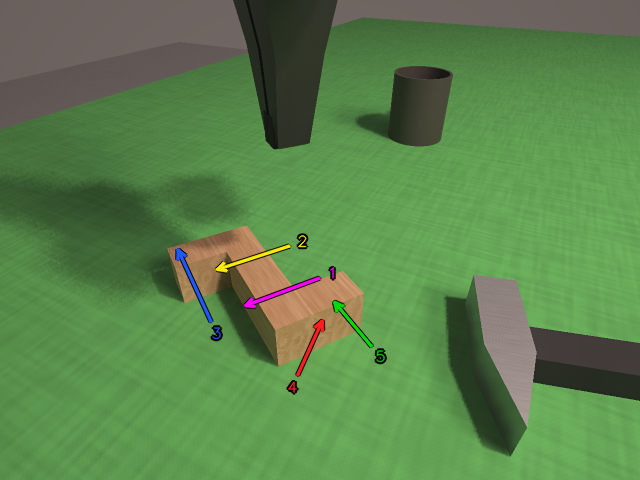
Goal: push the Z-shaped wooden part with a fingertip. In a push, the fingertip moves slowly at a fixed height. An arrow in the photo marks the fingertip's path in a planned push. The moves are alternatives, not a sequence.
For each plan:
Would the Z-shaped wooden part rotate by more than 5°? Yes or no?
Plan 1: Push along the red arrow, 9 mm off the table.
Yes
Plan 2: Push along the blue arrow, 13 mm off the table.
Yes
